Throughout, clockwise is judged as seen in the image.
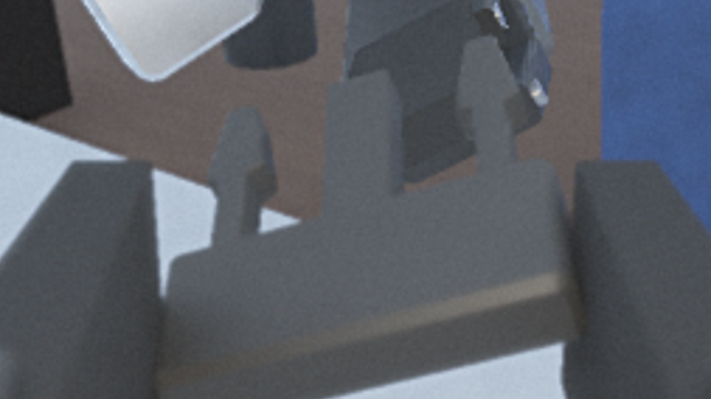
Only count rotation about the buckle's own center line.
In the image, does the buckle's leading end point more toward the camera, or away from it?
away

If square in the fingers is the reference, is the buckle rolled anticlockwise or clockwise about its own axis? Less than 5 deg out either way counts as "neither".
anticlockwise
